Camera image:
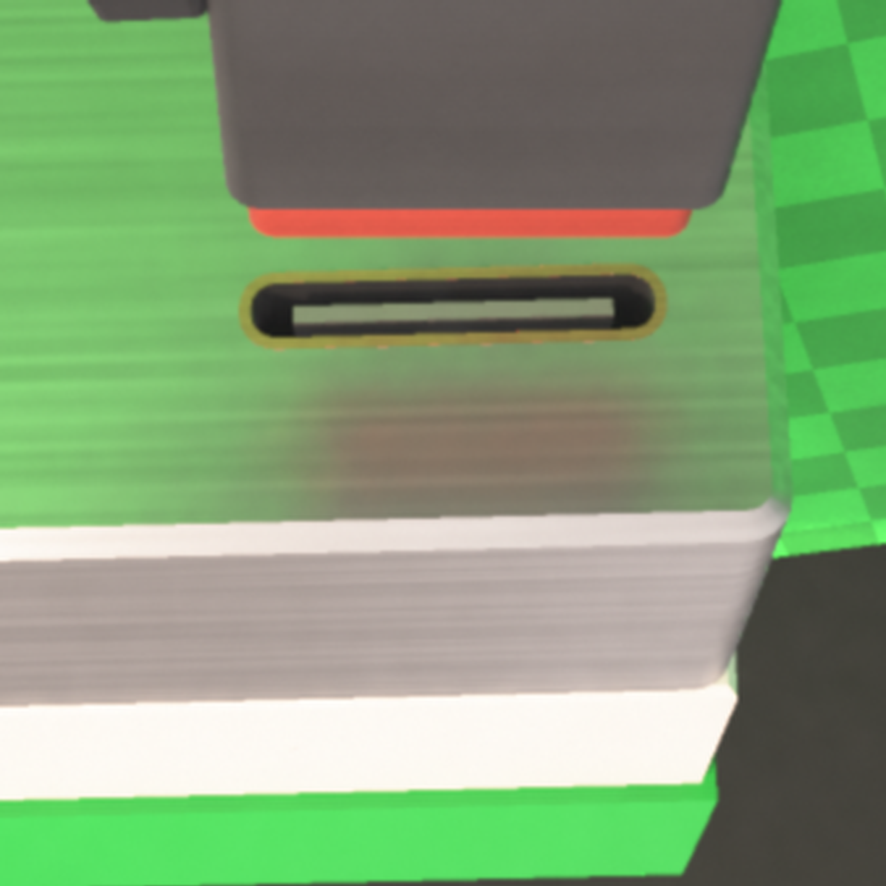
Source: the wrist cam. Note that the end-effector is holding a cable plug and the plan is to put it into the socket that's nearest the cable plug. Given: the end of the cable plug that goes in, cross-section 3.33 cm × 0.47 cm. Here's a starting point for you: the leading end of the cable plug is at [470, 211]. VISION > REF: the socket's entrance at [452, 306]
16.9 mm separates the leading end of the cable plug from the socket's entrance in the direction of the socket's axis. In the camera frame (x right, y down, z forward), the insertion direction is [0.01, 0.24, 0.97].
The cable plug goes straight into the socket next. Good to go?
No. Swing the cable plug's rear end 3 degrees left and 2 degrees to the near side, pivoting on its leading end. Move the cable plug 1.4 mm left and 0.6 mm to the far side. Then guide it straight in.
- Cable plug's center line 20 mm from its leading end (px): [485, 49]
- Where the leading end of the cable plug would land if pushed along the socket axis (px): [469, 312]
